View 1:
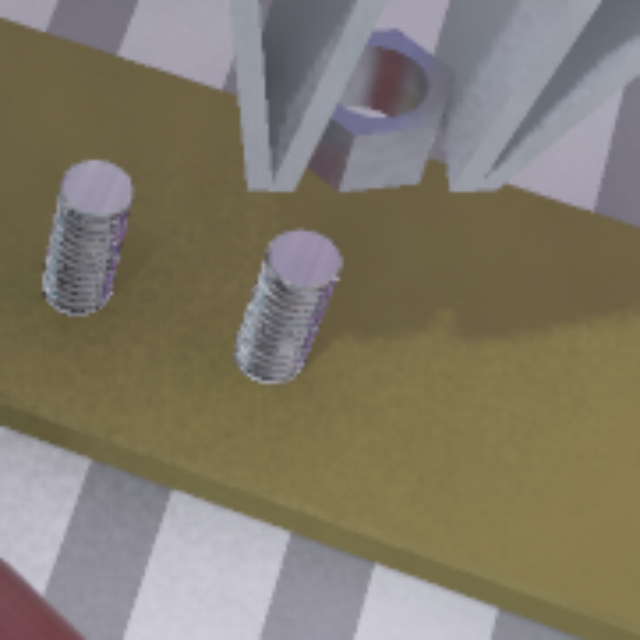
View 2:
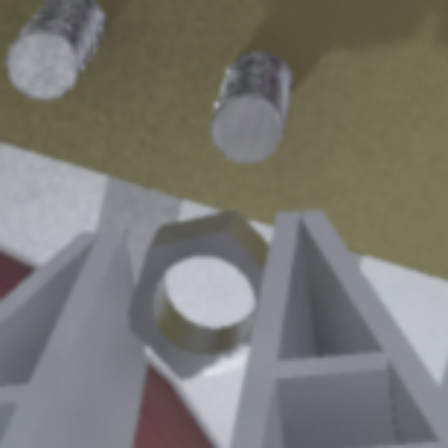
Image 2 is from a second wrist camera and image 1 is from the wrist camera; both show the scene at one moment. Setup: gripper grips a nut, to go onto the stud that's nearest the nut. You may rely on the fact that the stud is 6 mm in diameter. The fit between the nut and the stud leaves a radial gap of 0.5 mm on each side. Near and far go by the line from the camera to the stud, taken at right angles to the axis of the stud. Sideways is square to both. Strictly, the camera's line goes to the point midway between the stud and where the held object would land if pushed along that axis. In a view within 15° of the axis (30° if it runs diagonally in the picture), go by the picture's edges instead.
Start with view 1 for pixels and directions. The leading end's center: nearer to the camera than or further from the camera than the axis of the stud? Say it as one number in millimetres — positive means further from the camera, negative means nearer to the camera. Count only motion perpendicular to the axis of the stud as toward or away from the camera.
-5

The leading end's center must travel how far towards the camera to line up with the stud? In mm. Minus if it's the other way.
-5

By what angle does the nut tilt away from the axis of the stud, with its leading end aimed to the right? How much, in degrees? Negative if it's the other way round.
3

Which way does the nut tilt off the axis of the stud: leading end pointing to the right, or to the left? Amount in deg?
3° right

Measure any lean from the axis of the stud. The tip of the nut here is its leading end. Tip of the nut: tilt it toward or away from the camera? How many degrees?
Away, 4°

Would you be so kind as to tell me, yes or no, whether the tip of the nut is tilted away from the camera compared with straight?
No
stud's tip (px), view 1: (304, 257)
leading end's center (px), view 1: (358, 141)
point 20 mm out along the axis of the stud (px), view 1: (376, 63)
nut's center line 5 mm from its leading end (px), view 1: (375, 82)
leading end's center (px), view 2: (214, 280)
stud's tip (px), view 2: (246, 130)
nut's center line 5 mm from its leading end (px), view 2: (204, 305)
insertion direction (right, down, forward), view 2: [-0.02, -0.20, 0.98]
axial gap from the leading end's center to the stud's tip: 18 mm
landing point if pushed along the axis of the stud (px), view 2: (238, 186)
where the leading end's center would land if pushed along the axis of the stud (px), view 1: (296, 306)
